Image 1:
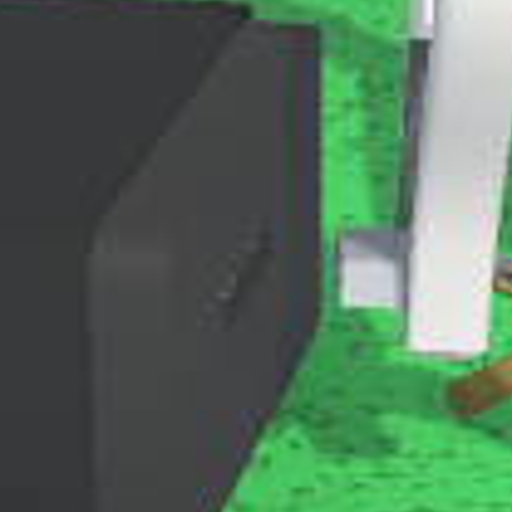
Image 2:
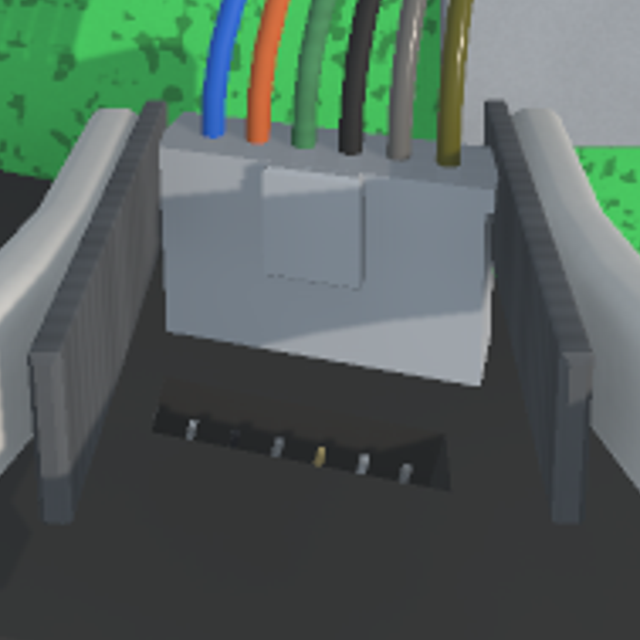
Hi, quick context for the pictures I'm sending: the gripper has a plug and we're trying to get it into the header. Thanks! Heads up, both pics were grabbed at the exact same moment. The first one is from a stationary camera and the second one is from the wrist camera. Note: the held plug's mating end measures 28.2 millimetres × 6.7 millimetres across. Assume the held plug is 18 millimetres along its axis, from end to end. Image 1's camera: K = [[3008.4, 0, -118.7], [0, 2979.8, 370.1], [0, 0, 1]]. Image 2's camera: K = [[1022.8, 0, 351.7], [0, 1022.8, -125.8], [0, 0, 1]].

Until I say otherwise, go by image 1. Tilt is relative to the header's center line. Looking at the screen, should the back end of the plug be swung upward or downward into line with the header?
downward
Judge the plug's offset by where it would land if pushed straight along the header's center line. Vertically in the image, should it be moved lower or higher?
Lower
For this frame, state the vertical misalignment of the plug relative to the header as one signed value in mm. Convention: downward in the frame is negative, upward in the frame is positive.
+2.7 mm
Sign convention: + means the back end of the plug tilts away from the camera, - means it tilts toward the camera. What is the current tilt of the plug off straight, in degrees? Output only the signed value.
+13
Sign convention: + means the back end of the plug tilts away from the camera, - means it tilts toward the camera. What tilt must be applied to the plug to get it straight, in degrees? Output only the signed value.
-13
